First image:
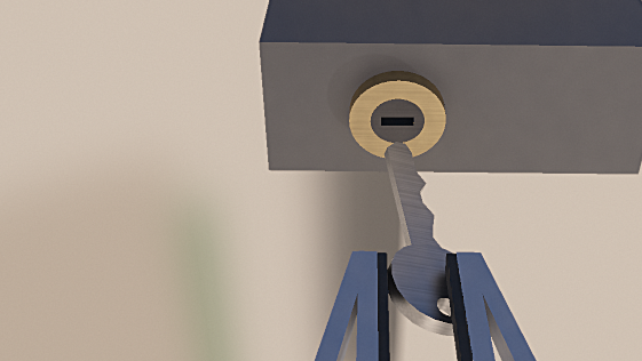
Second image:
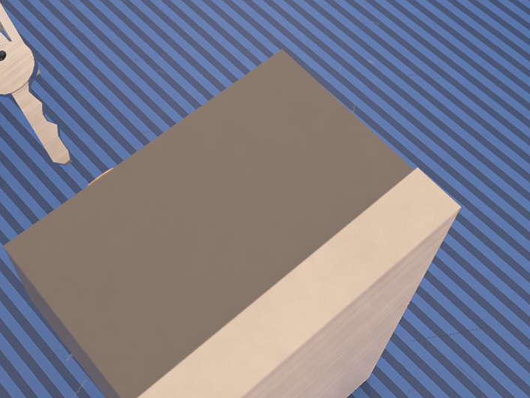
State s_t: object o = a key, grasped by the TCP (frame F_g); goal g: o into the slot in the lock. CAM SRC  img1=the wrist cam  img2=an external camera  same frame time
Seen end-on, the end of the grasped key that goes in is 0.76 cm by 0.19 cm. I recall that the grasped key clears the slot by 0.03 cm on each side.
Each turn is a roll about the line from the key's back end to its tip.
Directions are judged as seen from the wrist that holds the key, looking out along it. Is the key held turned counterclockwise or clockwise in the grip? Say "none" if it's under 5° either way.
Clockwise
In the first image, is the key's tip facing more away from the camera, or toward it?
Away
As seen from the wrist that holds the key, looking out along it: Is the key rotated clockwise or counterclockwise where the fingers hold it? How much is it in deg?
20° clockwise
